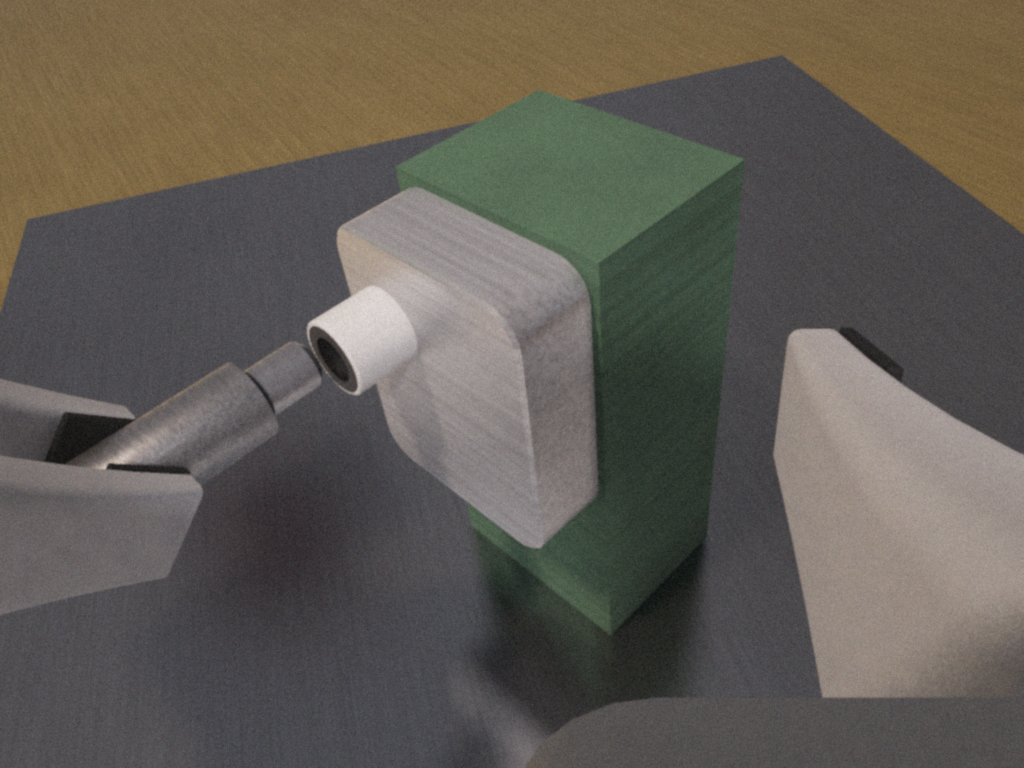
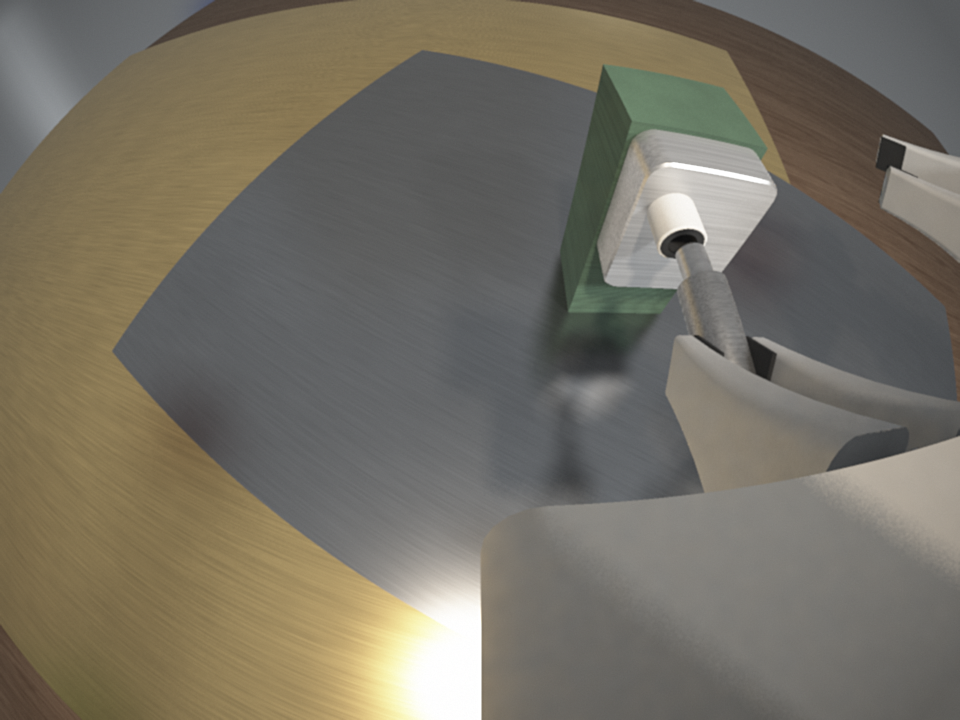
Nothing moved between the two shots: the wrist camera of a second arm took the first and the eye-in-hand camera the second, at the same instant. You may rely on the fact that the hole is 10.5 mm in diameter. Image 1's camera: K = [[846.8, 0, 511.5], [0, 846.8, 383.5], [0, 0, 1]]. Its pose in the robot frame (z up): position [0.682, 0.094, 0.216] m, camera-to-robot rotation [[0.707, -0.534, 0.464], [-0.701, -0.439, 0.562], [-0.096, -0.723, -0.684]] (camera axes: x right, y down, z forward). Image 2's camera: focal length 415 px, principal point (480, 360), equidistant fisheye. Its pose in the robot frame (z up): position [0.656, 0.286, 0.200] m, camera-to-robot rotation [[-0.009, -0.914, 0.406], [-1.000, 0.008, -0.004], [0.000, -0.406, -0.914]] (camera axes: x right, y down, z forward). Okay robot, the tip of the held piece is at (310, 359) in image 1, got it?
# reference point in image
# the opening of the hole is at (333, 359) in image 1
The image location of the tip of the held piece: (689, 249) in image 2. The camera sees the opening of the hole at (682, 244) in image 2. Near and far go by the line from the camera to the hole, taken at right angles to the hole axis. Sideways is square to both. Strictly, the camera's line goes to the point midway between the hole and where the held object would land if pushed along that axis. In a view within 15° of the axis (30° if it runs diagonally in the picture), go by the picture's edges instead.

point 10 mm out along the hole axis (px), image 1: (292, 385)
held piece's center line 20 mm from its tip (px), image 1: (225, 416)
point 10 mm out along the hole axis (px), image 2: (690, 268)
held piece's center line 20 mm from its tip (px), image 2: (707, 303)
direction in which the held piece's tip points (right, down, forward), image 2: [-0.03, -0.91, 0.41]
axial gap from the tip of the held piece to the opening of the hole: 4.5 mm
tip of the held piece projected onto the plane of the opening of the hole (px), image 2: (685, 238)
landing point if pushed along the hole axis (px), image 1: (329, 348)
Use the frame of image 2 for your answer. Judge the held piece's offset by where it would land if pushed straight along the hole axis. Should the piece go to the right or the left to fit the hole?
It should go to the left.
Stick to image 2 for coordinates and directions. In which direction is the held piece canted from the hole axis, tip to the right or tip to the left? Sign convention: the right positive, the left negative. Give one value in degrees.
-1
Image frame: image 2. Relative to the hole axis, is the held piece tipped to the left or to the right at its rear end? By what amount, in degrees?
1° right
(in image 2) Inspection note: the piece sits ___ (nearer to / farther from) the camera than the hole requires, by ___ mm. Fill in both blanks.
Nearer to, 2.5 mm
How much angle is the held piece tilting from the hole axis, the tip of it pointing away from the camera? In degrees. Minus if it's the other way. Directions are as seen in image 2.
-1
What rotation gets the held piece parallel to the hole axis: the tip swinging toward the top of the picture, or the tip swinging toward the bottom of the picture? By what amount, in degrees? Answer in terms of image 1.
1° down
